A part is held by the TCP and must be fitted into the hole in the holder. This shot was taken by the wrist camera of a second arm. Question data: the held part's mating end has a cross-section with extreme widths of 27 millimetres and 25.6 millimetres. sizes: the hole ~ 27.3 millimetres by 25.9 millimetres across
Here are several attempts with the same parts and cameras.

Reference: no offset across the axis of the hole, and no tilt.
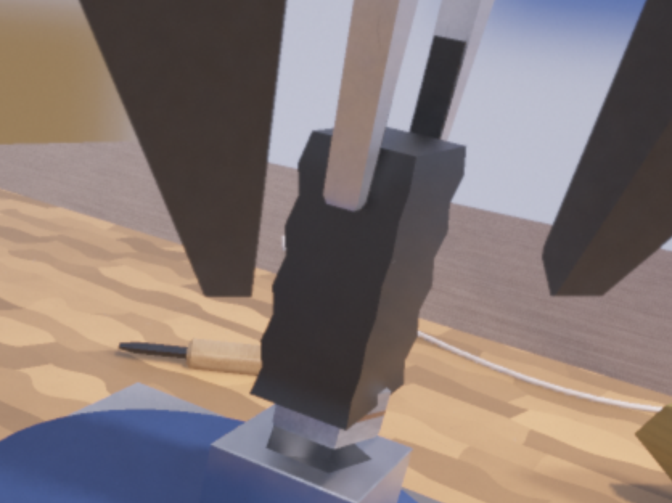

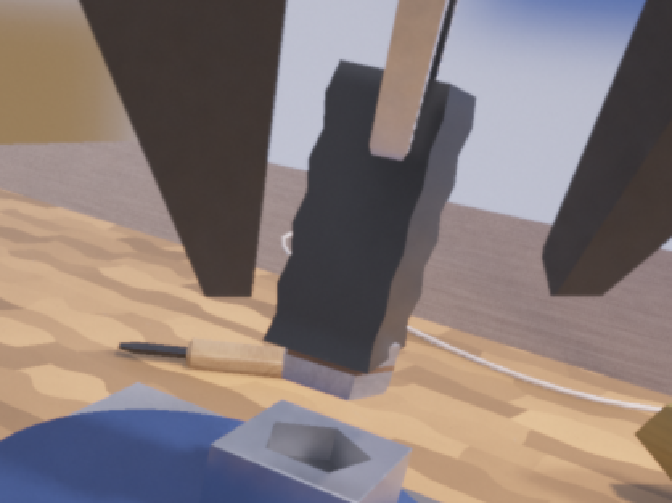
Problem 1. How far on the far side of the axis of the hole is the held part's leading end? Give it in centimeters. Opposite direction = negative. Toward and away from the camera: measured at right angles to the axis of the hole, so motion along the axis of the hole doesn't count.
-0.27
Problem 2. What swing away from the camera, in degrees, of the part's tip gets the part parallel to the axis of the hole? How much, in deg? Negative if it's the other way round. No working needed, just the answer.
6

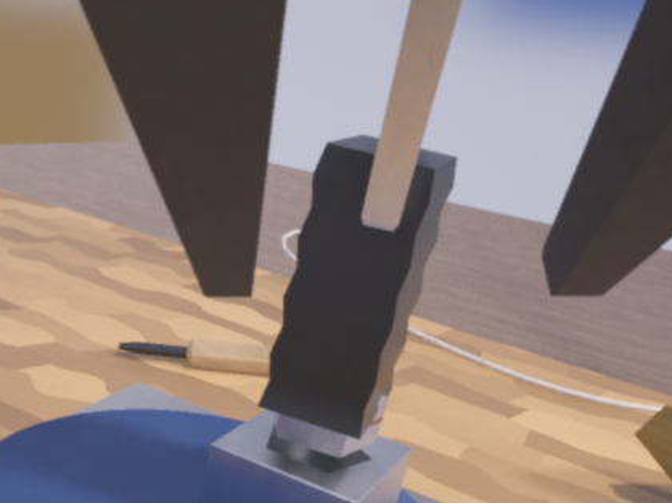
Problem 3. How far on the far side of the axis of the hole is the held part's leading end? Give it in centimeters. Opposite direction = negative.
-0.01
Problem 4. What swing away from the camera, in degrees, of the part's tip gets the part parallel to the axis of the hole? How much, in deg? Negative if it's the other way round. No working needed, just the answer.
2

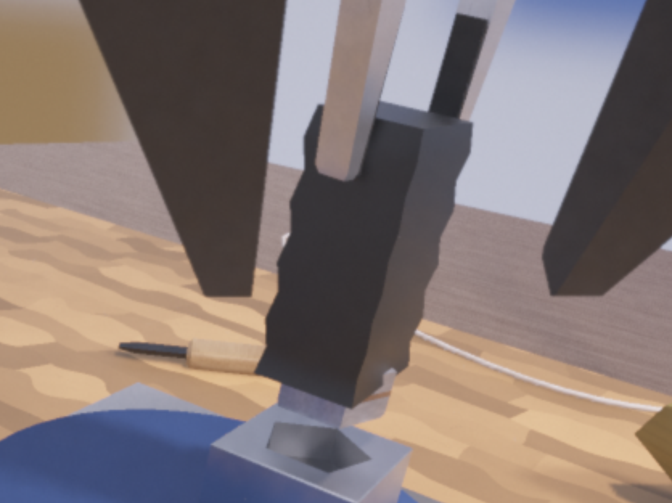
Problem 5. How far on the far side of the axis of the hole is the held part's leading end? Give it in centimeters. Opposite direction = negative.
0.00
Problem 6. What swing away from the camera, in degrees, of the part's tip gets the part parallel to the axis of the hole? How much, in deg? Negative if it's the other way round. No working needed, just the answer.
0

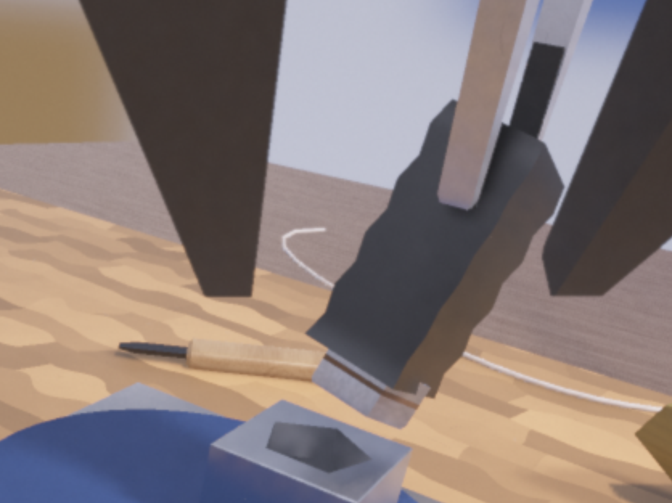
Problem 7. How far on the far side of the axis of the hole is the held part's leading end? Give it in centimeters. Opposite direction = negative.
0.30
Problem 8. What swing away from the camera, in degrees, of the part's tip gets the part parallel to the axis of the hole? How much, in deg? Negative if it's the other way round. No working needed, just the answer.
14

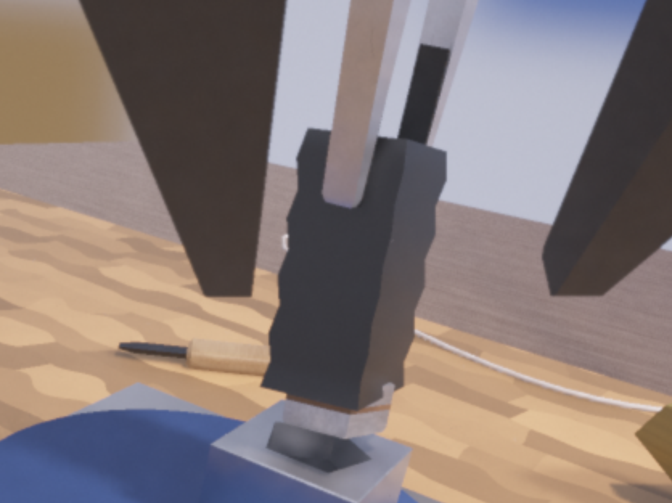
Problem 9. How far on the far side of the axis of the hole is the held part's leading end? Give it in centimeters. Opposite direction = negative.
0.60
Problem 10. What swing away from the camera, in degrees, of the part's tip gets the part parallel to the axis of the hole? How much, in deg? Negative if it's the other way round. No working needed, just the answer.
9

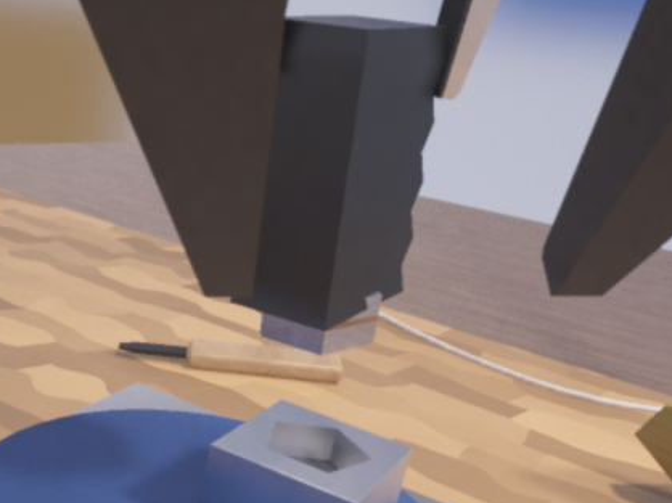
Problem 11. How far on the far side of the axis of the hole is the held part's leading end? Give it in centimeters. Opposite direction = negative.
0.19
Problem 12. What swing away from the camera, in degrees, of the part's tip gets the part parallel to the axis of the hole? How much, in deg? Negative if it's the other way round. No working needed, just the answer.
-2

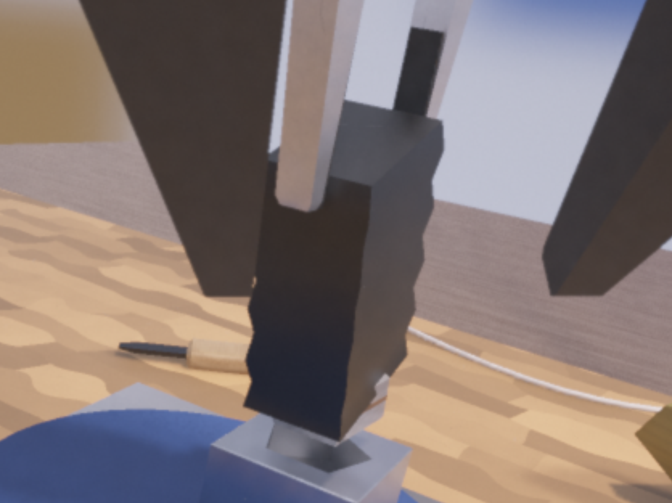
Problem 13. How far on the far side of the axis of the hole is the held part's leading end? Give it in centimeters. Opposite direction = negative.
0.00
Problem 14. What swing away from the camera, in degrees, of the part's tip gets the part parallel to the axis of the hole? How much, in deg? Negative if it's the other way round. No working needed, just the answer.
-15
